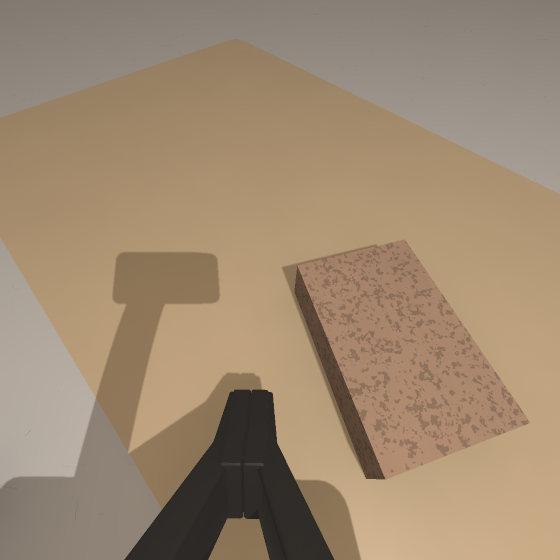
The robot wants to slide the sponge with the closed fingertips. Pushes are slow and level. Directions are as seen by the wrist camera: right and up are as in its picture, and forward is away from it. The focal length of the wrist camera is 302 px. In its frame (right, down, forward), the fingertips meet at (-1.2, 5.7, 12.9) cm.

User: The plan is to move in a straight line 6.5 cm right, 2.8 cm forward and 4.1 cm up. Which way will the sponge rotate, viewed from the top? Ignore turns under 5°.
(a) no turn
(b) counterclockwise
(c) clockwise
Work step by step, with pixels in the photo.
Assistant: The push goes from (251, 413) to (382, 310).
In the photo, it goes mostly right.
The center of mass is at (387, 343).
The push's line passes above the center of mass.
Pushing right, above the center of mass, turns it clockwise.
Answer: c

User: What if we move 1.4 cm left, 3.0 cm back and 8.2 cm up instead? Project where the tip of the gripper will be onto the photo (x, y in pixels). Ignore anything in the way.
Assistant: (199, 202)

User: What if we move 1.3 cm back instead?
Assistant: (248, 427)

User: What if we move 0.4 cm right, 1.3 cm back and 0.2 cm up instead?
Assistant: (259, 421)

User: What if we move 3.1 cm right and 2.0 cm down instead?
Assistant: (325, 460)
